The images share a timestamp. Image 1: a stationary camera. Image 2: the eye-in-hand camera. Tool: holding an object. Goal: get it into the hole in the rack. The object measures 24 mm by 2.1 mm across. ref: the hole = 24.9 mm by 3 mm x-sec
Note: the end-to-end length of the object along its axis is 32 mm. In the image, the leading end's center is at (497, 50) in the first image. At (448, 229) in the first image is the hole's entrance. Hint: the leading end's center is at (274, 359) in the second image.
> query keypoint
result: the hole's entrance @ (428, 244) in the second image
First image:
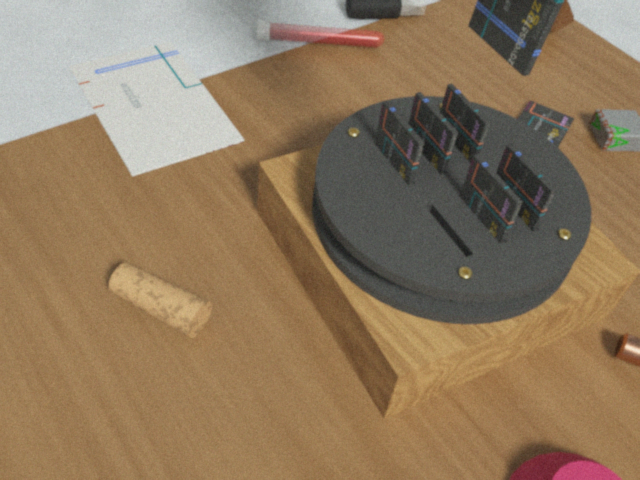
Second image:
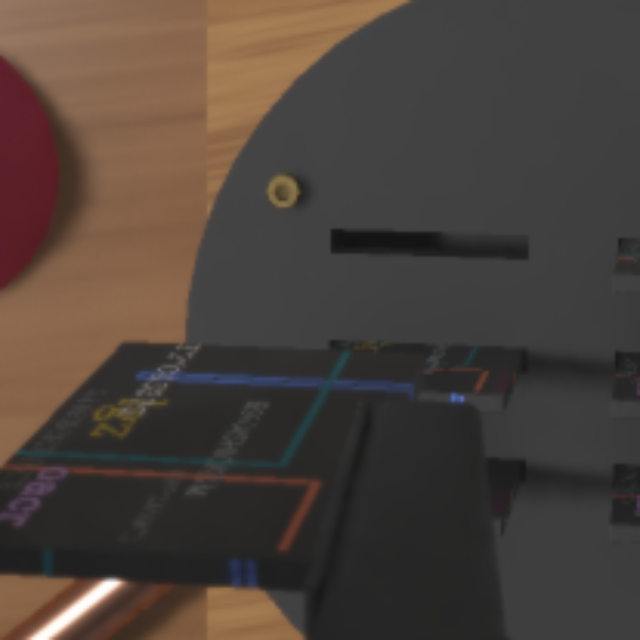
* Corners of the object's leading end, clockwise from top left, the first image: (467, 26), (473, 25), (529, 75), (522, 76)
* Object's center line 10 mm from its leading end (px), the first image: (511, 15)
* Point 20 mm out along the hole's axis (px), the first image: (462, 187)
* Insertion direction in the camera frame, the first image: [-0.09, 0.65, 0.75]
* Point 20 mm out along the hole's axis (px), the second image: (397, 277)
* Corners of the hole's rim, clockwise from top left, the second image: (330, 229), (528, 235), (527, 259), (330, 253)
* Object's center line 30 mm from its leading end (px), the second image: (141, 550)
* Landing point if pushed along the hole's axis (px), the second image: (430, 209)
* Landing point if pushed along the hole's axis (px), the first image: (437, 232)
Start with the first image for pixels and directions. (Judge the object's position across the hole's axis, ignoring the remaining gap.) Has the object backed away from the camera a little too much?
No
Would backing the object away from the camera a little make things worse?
No
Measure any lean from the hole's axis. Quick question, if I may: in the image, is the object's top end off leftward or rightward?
It is off 4° rightward.
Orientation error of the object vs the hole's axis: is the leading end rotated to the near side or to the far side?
Near side
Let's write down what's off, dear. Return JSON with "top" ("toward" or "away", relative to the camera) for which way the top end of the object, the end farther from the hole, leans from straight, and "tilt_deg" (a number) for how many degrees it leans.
{"top": "away", "tilt_deg": 5}
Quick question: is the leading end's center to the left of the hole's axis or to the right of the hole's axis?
Left
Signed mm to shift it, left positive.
-3.1 mm
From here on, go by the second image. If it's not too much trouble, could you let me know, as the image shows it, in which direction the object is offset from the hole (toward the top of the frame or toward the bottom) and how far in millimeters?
Toward the top of the frame, 4.3 mm
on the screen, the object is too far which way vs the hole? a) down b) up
b
